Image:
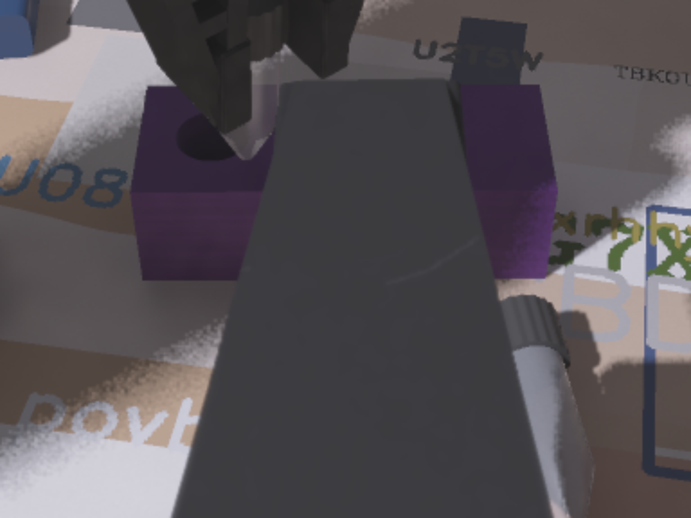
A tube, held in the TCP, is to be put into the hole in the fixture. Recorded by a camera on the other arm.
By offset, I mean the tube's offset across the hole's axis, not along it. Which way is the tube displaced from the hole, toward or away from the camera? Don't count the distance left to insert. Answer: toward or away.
toward
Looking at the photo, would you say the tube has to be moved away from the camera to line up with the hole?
Yes
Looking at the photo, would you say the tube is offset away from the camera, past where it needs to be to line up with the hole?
No
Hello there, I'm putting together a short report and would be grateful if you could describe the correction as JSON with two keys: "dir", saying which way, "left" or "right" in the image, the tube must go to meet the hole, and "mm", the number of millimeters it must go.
{"dir": "left", "mm": 5}
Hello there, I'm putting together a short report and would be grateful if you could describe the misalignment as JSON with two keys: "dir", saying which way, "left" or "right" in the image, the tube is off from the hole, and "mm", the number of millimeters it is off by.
{"dir": "right", "mm": 5}
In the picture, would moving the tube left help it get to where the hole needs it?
Yes
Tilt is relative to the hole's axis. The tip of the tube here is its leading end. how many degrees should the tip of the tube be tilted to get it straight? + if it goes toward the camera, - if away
+9°
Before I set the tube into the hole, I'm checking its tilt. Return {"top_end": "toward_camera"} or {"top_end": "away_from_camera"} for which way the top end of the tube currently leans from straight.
{"top_end": "toward_camera"}
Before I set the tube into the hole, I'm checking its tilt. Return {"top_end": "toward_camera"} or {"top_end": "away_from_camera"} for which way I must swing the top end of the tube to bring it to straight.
{"top_end": "away_from_camera"}
